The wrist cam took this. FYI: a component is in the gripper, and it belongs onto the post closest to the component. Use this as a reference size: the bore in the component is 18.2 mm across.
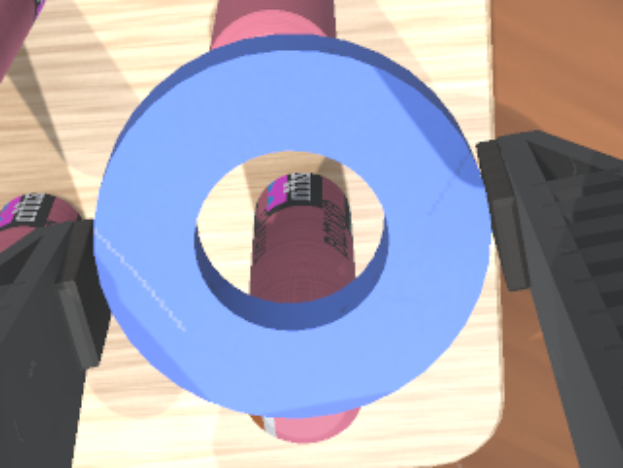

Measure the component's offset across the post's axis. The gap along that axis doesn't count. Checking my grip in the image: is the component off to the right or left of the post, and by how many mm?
Right, 2.3 mm
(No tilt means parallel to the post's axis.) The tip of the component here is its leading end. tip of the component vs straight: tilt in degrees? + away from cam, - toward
+3°
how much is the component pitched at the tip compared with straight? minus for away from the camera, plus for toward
-3°
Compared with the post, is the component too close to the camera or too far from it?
Too far
